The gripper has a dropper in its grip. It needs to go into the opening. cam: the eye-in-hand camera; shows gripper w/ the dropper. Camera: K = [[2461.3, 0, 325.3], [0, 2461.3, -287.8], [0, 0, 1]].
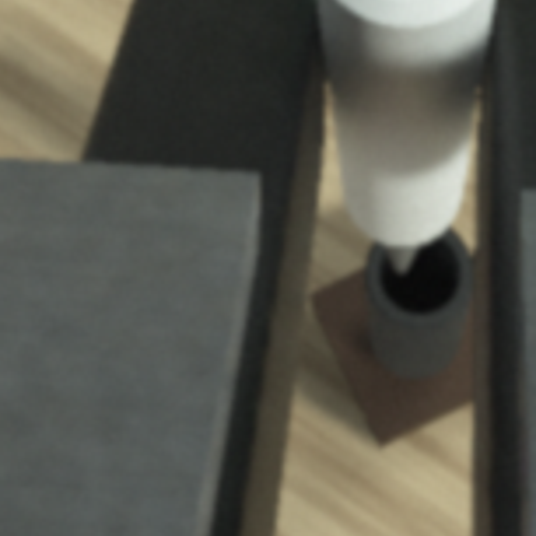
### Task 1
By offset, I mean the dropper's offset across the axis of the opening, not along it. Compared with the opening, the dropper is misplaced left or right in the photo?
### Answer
Left
